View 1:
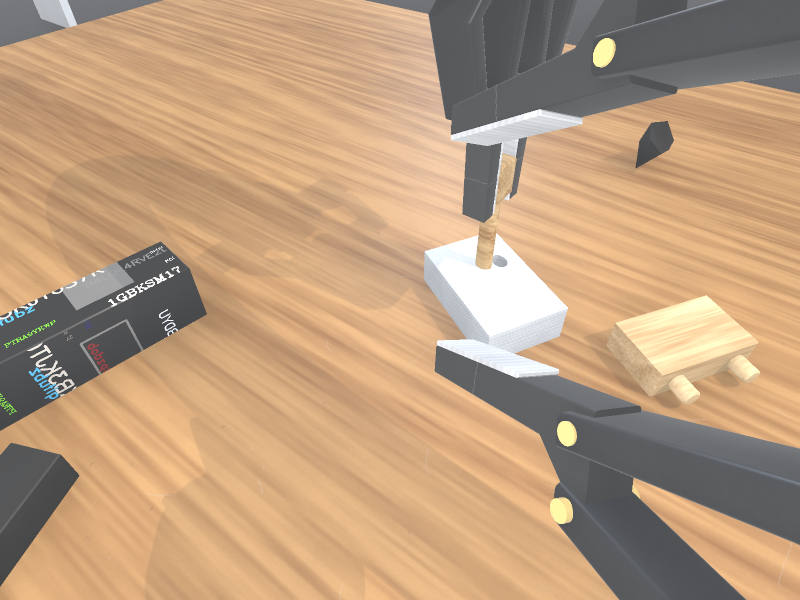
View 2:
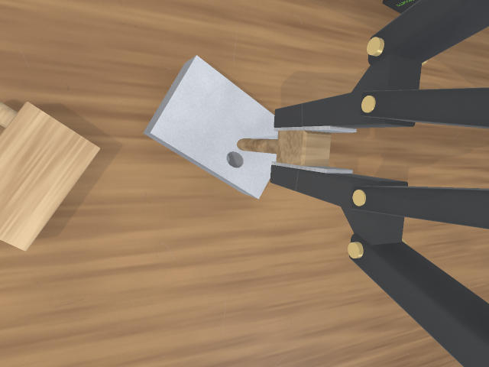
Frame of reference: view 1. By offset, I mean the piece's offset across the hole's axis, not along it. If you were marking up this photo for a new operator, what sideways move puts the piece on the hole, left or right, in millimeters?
Right, 7.9 mm
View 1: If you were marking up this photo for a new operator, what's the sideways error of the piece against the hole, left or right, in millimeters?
Left, 7.9 mm
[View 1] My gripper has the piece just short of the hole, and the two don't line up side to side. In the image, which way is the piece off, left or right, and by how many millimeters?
Left, 7.9 mm
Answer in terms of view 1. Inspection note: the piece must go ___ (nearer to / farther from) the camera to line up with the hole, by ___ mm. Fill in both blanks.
Farther from, 5.3 mm
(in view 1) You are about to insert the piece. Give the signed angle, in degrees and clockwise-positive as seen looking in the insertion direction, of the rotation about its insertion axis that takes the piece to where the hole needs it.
+28.4°
